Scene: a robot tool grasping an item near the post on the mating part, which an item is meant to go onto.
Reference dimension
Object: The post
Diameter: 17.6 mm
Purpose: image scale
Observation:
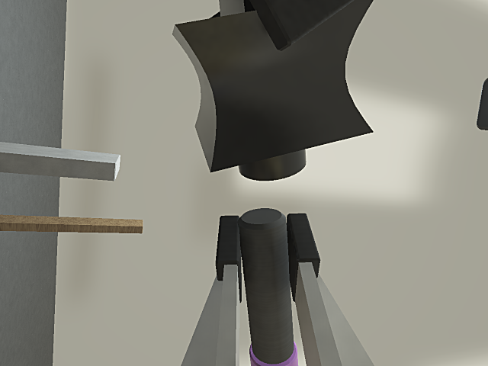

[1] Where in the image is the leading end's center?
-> (272, 165)

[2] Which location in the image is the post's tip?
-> (261, 215)

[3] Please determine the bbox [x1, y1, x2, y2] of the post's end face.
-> [241, 208, 281, 224]

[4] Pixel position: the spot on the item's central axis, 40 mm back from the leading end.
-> (255, 38)

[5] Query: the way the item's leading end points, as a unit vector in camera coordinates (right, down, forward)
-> [0.16, 0.88, 0.45]

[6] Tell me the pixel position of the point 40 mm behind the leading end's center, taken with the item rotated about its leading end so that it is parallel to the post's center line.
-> (263, 39)

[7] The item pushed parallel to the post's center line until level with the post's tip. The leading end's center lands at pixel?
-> (275, 213)

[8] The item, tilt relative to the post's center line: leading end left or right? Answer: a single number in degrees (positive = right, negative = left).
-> 3

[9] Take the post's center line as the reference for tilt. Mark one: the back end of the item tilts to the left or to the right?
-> left

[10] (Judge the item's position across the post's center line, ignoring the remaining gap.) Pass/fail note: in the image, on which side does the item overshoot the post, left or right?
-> Right

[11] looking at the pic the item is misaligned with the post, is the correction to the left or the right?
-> to the left

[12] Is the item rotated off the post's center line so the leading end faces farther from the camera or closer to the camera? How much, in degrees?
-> Farther, 12 deg

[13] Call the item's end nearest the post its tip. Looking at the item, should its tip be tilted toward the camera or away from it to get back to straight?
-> toward
